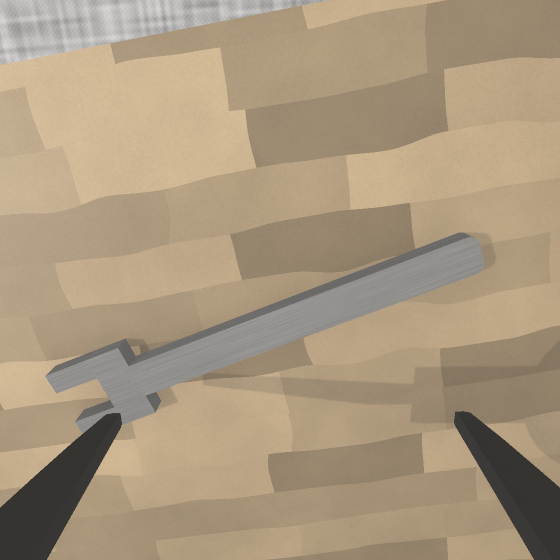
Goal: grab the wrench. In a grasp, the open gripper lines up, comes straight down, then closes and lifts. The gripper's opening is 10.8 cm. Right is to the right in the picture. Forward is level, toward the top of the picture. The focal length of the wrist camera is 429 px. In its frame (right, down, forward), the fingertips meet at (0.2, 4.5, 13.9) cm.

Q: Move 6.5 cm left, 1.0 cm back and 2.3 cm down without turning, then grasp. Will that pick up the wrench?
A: Yes

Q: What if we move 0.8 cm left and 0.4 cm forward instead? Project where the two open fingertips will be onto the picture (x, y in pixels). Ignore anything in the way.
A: (96, 408) and (432, 406)
